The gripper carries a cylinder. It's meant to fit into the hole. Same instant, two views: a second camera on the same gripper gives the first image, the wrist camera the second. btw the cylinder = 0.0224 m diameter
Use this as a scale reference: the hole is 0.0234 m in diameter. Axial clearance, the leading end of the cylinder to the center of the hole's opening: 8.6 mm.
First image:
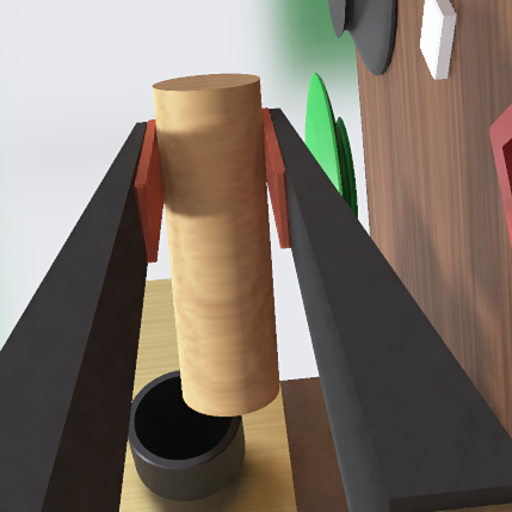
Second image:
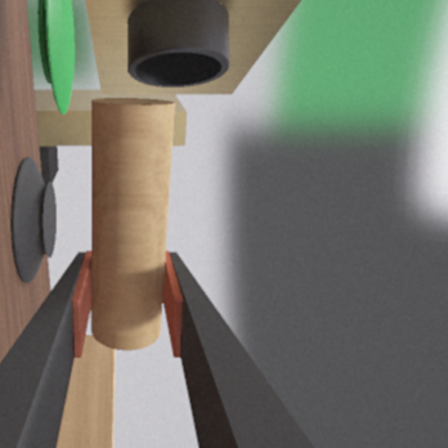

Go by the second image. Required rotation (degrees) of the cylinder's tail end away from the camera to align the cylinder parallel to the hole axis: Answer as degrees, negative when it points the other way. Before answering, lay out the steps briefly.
If it were straight, the cylinder would be seen about 72° from end-on
It's seen about 95° from end-on
Its tail end leans 95 - 72 = 23° away from the camera, so its tip points toward the camera
So: -23
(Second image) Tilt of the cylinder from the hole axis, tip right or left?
Right
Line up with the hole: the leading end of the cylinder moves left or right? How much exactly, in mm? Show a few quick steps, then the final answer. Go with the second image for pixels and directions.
Tip at [133, 101], hole at [177, 70]
Gap along the axis ≈ 8.6 mm
Pushed straight in, it lands at [133, 69]
Its miss has a component of 44.8 px left
Scale that way ≈ 3.7 px/mm
Offset = 44.8 / 3.7 = 12.1 mm
So: Right, 12.1 mm
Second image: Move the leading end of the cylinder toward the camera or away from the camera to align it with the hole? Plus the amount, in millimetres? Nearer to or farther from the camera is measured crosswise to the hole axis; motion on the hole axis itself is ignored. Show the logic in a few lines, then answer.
The second image: tip at [133, 101], hole at [177, 70]
The first image: tip at [231, 389], hole at [183, 415]
Let g be the gap along the axis, d the offset away from the second image's camera, and s the offset to the right in the second image
s ≈ -12.1 mm
In the second image it looks 7.3 mm out along the axis: 0.93 g + 0.37 d + 0.02 s = 7.3
In the first image it looks 3.2 mm out along the axis: 0.59 g + 0.81 d + 0.07 s = 3.2
Solving: g = 8.6 mm, d = -1.3 mm
So: Away, 1.3 mm
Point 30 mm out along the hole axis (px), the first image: [166, 331]
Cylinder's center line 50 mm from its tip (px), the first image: [214, 180]
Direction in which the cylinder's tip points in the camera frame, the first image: [0.07, 0.97, 0.25]
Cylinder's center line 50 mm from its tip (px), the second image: [127, 268]
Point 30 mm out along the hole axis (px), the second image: [178, 180]
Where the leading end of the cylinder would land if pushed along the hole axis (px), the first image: [234, 411]
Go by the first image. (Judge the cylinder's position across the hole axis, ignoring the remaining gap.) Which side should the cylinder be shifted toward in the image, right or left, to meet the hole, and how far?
Left, 12.1 mm
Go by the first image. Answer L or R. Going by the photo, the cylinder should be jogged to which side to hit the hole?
L
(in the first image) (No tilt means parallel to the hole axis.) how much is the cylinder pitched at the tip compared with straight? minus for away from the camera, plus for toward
+22°
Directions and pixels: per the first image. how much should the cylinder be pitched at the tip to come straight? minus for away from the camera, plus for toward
-22°
